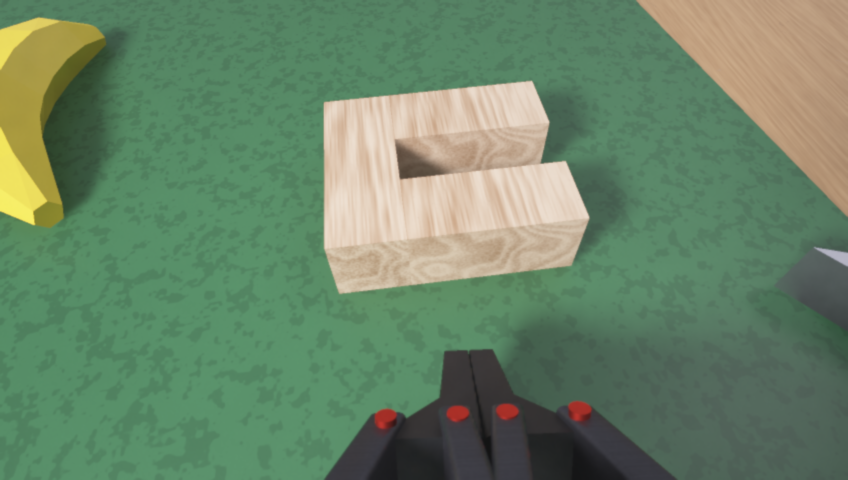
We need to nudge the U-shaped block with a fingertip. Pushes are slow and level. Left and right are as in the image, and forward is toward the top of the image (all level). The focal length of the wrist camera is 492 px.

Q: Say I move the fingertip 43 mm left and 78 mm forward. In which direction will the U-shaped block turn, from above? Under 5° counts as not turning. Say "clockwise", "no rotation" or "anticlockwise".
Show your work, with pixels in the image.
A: The push goes from (469, 381) to (341, 179).
In the image, it goes mostly up.
The center of mass is at (433, 181). Projected to the push's height, it's at (433, 168).
The push's line passes left of the center of mass.
Pushing up, left of the center of mass, turns it clockwise.
Answer: clockwise
